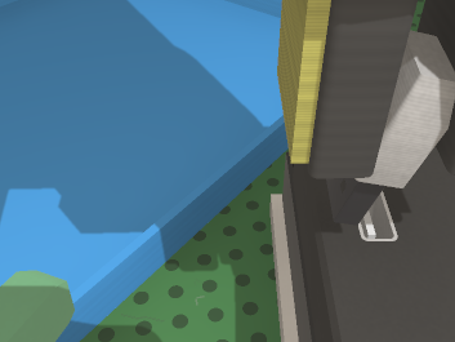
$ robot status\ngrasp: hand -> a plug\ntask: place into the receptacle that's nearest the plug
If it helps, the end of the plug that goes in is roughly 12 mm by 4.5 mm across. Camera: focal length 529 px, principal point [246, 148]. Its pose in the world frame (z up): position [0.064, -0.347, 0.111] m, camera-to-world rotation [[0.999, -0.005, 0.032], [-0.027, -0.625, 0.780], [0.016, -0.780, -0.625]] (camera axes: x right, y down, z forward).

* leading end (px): [340, 196]
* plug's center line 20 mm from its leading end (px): [392, 114]
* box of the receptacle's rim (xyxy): [351, 188, 394, 238]
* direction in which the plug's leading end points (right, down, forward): [-0.26, 0.67, 0.69]
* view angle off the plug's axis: 46 degrees
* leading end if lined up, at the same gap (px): [377, 189]
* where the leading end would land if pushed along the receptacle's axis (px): [336, 219]
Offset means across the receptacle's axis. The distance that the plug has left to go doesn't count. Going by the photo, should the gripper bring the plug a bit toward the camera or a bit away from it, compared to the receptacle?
A bit away from the camera, 4 mm.
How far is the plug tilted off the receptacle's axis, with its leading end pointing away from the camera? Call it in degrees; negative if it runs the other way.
+2
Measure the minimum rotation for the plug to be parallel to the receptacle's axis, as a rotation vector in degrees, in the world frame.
[-7, -14, 0]
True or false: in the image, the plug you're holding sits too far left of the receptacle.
True
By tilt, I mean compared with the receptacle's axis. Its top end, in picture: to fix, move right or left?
left
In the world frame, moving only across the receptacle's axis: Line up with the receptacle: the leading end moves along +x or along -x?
+x
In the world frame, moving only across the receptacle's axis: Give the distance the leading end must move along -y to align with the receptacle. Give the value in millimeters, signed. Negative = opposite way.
-2
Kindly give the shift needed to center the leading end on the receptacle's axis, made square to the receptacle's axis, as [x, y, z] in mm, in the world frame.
[6.9, 1.6, 0.0]
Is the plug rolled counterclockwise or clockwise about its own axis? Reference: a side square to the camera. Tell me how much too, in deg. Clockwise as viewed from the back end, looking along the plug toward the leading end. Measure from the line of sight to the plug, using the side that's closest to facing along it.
32 degrees counterclockwise
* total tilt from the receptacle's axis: 16 degrees
